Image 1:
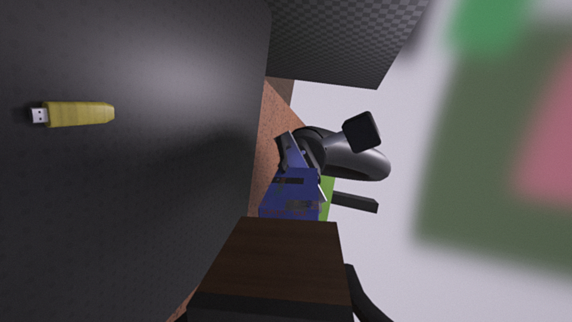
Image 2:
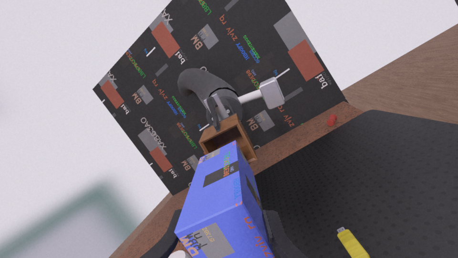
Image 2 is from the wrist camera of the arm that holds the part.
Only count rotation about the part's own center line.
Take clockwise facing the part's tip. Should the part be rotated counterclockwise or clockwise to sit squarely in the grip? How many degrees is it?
counterclockwise, 29°
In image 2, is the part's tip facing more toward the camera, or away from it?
away
